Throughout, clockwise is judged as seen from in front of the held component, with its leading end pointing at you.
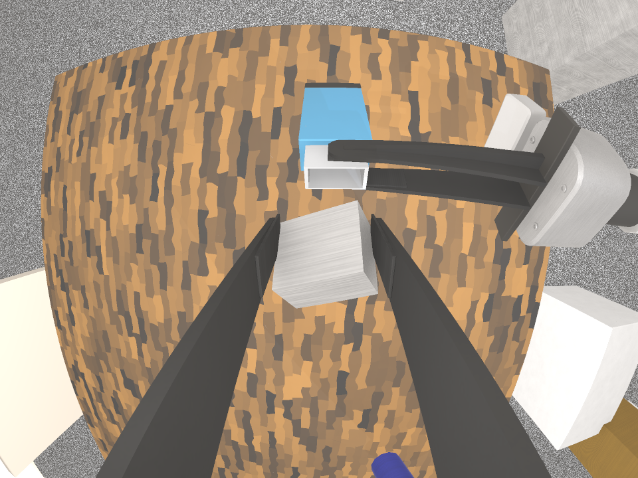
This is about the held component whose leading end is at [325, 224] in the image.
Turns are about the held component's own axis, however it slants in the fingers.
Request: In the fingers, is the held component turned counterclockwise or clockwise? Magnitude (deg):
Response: Clockwise, 24°
